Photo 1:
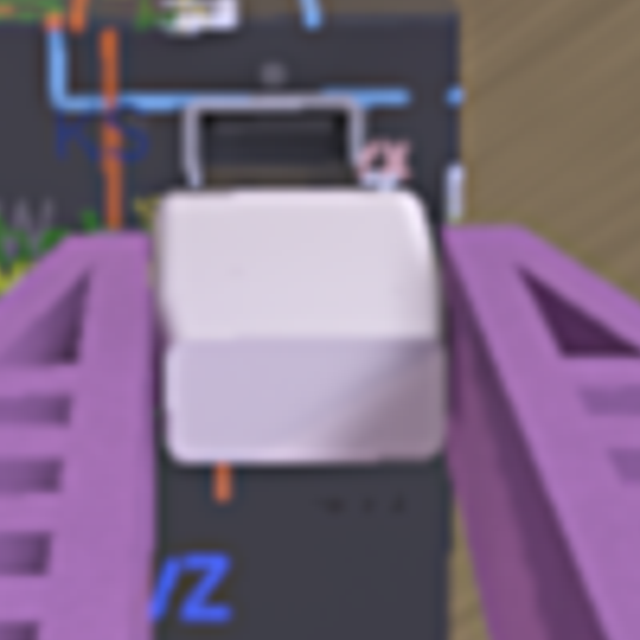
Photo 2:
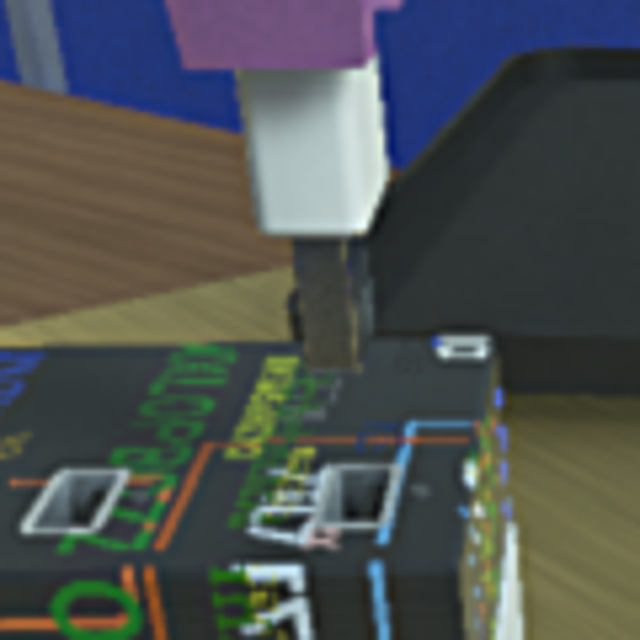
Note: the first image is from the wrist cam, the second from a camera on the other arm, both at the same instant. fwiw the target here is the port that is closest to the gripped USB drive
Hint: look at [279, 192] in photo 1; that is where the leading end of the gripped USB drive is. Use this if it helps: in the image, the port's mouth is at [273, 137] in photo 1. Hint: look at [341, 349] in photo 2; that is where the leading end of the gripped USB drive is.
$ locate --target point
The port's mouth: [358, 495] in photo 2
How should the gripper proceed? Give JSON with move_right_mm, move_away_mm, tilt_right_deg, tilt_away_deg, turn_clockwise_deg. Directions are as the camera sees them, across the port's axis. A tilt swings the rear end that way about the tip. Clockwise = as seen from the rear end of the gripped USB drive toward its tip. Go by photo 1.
{"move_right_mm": 0.1, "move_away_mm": 0.1, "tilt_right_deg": 0, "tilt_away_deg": 1, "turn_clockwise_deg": 0}
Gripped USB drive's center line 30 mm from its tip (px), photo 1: [300, 355]
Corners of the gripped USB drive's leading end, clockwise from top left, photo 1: [199, 165], [359, 163], [359, 219], [200, 222]
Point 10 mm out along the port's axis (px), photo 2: [345, 388]
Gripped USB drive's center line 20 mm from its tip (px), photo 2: [313, 105]
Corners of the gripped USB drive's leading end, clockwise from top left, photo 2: [324, 327], [375, 327], [359, 373], [305, 373]
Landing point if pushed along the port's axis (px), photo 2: [359, 494]
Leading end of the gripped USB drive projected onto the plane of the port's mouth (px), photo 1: [272, 136]
